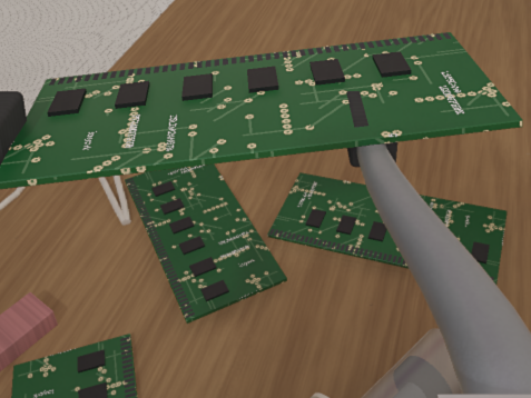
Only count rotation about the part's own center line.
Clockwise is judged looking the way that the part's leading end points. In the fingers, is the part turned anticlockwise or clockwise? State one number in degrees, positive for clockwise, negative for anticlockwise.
-6
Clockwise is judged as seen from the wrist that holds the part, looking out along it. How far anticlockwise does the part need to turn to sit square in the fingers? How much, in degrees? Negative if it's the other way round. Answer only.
-6
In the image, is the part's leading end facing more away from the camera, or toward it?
Away
